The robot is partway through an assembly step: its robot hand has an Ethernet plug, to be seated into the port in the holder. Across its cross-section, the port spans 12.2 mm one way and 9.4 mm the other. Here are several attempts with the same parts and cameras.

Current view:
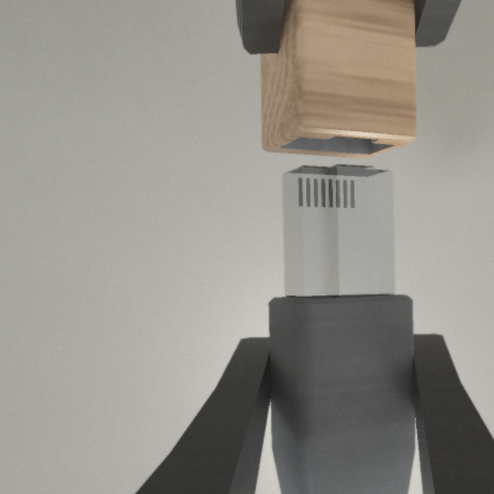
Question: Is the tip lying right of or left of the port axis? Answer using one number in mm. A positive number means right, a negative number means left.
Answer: -0.1
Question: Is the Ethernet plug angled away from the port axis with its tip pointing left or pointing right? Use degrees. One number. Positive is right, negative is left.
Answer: 0

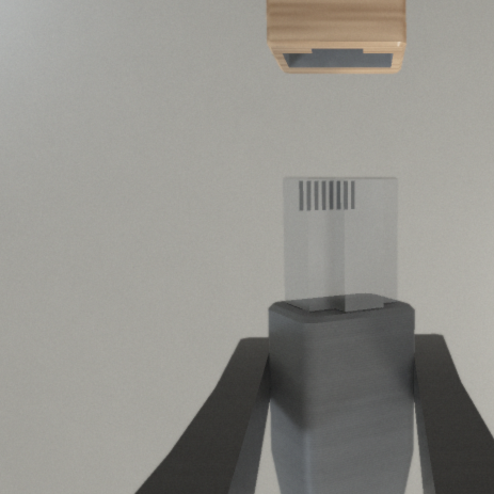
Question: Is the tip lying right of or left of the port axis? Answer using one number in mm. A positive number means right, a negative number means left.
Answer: 0.0
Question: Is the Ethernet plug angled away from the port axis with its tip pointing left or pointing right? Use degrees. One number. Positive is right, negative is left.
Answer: 0

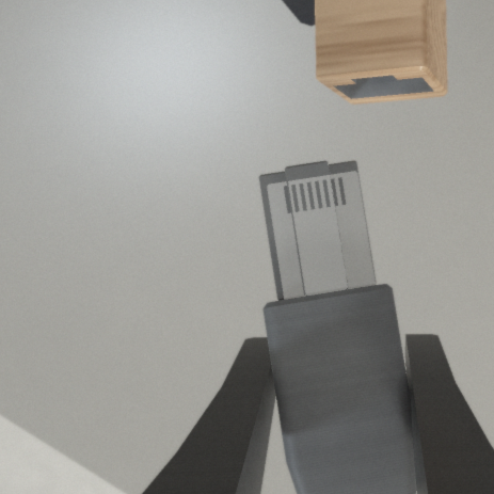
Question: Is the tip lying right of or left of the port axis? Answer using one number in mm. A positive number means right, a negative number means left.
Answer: -9.7
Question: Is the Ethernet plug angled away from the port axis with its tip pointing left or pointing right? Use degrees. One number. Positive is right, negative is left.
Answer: -8

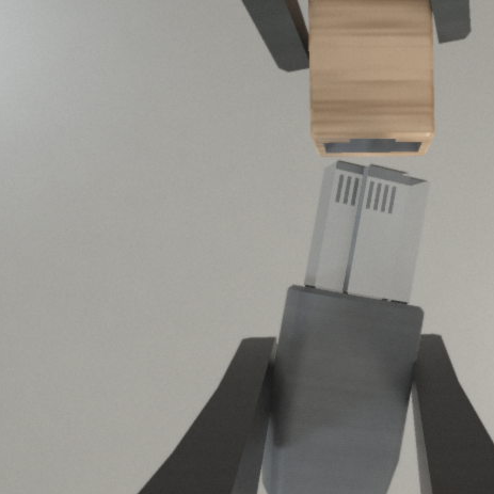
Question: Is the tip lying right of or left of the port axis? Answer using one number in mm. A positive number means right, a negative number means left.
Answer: 0.5
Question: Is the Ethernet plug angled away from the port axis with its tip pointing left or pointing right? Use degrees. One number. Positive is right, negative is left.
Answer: 11

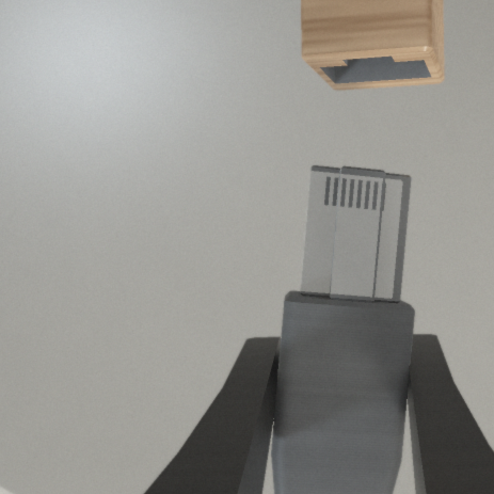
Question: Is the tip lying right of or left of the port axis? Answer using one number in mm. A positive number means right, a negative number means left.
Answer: -2.3
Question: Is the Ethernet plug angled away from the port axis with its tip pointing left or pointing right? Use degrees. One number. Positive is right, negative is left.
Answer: 6

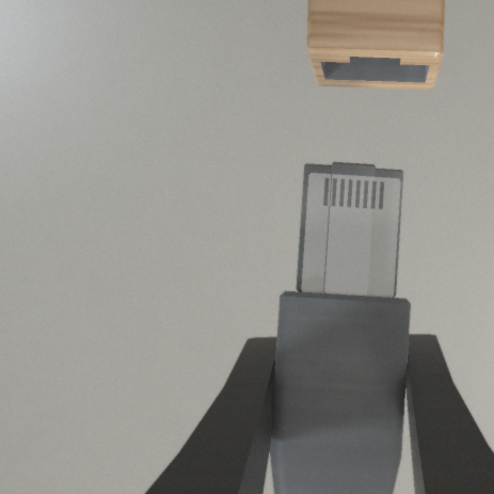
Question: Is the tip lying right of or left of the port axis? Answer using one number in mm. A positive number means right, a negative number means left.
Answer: -2.1
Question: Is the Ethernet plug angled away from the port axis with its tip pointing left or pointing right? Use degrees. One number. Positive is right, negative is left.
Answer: 2
